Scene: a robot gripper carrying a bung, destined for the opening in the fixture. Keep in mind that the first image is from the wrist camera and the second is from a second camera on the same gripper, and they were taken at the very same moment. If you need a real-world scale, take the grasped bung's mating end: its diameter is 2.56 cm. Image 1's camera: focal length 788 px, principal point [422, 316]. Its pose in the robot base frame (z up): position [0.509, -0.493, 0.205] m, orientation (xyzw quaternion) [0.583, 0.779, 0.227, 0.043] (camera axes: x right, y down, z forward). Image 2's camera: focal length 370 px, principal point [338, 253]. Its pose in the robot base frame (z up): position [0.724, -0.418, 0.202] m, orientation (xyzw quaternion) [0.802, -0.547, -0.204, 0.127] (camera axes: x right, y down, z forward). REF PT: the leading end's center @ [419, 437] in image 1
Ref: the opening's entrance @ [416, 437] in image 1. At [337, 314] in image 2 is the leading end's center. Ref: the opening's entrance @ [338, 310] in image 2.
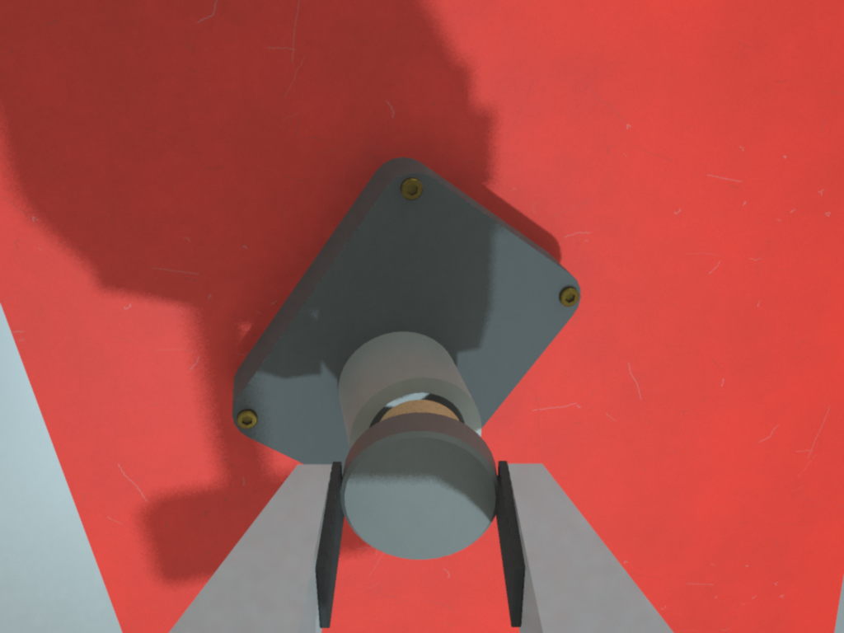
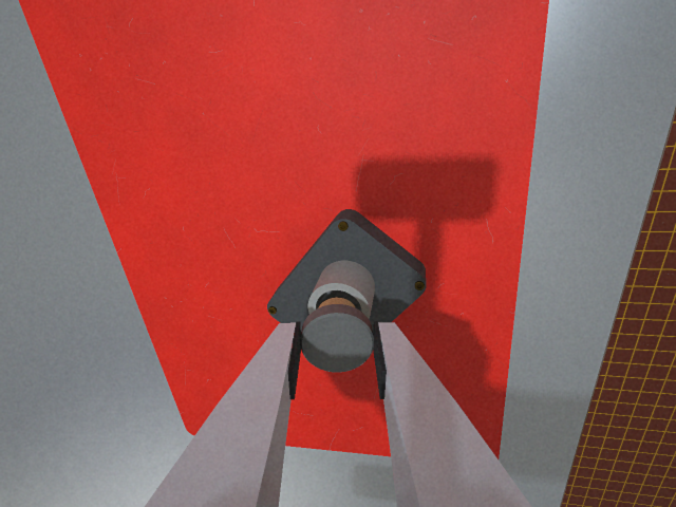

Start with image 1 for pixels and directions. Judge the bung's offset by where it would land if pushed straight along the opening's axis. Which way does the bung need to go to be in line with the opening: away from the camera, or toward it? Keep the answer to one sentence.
It needs to go away from the camera.

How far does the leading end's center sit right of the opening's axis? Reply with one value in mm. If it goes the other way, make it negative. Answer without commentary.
0.8

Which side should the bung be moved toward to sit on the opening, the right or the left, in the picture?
left

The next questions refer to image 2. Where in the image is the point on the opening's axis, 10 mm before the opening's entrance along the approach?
[334, 321]

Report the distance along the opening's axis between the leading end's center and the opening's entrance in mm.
2.3 mm

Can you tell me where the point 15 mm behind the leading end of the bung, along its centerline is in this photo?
[337, 331]

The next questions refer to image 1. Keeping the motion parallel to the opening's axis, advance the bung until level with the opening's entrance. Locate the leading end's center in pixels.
[418, 432]

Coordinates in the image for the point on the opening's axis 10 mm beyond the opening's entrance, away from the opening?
[424, 459]

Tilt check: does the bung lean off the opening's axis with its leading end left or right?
right

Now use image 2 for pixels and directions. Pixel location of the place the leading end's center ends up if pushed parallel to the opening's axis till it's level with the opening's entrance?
[337, 312]

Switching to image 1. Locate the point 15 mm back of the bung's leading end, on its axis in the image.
[419, 473]

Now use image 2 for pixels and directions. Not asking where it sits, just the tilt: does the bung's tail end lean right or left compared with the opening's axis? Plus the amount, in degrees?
10.6° right

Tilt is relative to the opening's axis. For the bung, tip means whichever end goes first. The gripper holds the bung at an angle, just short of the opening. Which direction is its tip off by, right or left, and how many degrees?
Left, 10.6 degrees
